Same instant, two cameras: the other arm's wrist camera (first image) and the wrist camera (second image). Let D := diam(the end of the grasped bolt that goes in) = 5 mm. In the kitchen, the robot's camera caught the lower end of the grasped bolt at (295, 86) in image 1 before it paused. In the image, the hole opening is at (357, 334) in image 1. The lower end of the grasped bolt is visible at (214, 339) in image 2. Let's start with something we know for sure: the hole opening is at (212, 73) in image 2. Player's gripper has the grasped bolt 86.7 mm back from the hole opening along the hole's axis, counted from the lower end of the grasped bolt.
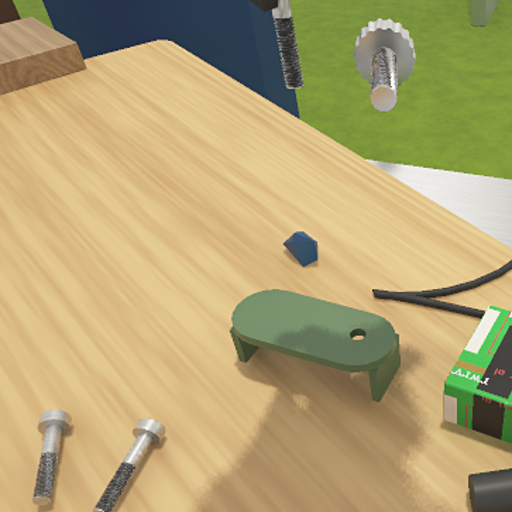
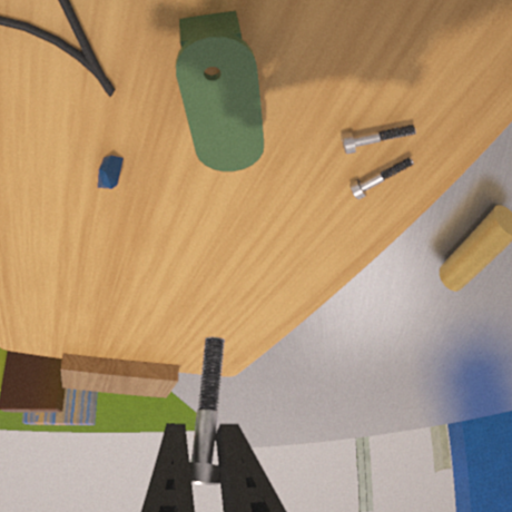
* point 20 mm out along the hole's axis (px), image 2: (215, 111)
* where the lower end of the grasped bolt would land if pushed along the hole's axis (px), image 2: (205, 102)
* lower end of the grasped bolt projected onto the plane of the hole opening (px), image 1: (333, 318)
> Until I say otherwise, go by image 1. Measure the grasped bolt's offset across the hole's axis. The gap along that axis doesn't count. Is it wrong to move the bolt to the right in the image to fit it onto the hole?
No
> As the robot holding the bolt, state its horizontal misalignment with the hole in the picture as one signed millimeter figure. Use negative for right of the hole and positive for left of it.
+7.6 mm
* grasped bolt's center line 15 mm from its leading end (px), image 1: (284, 25)
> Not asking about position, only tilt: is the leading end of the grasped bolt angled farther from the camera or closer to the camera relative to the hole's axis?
closer
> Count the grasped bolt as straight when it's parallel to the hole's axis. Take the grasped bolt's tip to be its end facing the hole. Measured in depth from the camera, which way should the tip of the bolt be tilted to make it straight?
Away from the camera
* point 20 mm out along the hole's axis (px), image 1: (352, 292)
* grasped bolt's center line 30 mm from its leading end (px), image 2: (201, 467)
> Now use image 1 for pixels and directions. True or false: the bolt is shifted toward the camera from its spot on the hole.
False
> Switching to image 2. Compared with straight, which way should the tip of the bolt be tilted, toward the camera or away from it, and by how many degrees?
Away from the camera, 5.8°
